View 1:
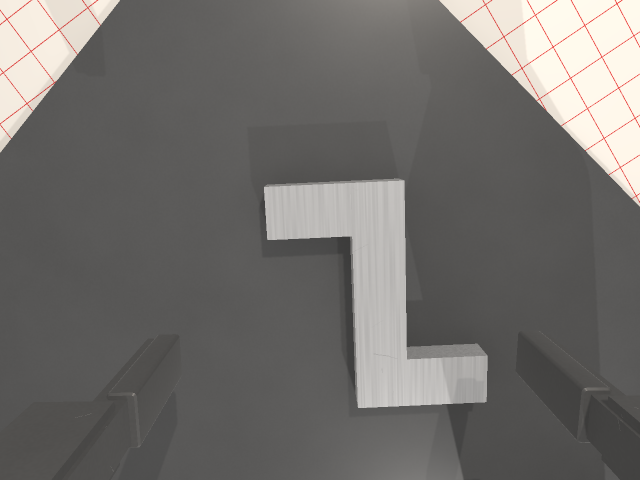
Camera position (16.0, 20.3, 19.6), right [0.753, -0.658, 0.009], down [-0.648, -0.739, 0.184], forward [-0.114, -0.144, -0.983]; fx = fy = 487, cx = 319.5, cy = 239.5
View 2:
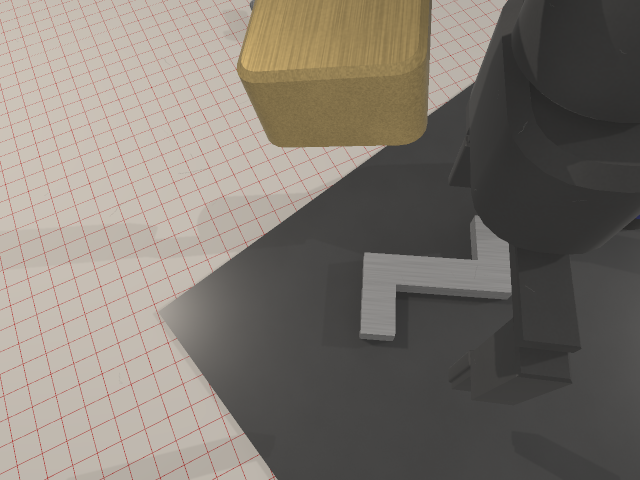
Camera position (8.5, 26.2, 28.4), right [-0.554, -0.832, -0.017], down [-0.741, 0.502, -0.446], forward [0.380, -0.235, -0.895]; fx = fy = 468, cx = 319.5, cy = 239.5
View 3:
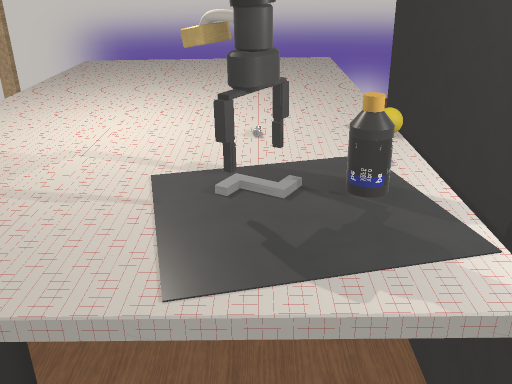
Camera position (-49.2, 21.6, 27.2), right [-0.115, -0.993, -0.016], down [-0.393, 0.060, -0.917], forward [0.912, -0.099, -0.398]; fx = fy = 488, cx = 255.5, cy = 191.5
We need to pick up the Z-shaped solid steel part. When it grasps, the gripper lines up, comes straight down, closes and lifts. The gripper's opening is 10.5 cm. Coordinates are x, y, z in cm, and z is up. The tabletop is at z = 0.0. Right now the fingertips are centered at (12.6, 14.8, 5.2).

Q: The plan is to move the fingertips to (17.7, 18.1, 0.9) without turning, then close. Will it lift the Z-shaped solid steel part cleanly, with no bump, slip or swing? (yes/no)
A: no

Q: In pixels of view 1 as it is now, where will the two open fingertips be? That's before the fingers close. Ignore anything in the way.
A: (248, 162) and (525, 160)

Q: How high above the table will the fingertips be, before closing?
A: 0.9 cm
